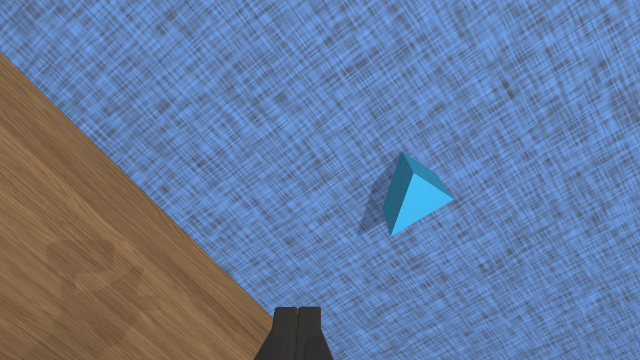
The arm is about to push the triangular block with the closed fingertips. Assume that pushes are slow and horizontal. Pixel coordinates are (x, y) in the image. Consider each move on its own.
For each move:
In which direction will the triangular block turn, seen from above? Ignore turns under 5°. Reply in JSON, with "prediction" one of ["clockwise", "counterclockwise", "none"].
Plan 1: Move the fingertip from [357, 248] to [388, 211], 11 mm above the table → {"prediction": "none"}
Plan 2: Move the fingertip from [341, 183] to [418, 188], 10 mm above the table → {"prediction": "counterclockwise"}
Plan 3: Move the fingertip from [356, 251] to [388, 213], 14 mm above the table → {"prediction": "none"}
